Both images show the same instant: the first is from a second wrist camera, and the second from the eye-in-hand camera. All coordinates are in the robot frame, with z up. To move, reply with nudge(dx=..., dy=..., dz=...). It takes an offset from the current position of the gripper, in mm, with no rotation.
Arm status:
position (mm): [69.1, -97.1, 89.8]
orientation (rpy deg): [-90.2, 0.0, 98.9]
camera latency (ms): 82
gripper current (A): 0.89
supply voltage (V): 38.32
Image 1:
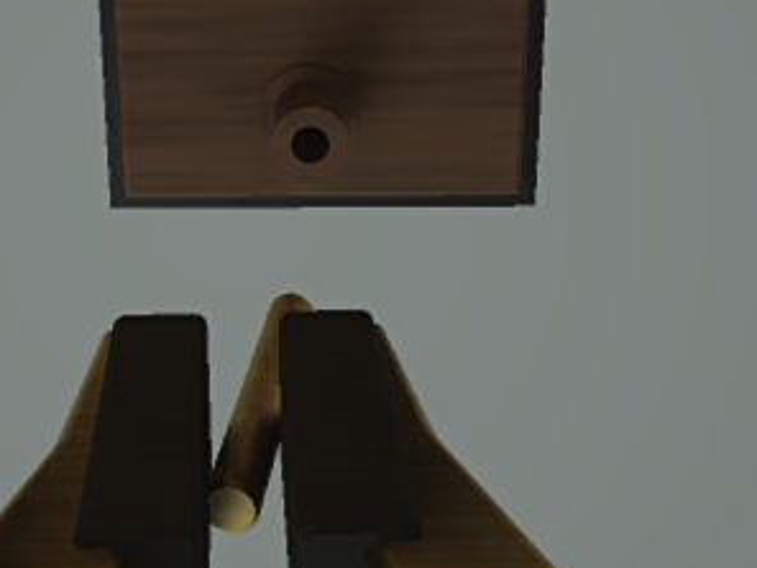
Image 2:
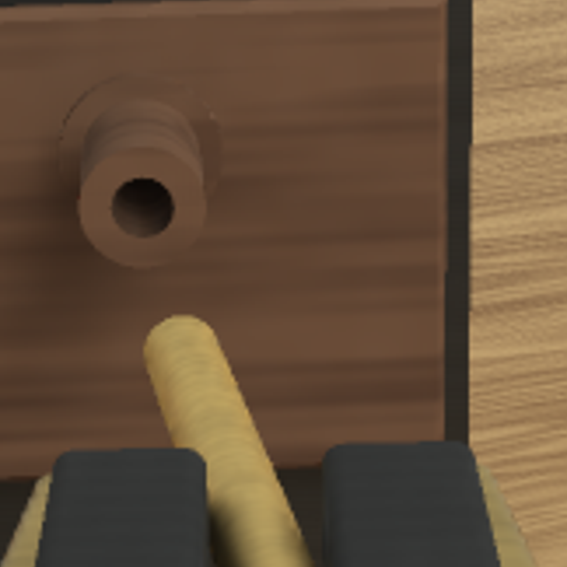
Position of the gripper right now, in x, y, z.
[69.1, -97.1, 89.8]
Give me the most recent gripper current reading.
0.89 A
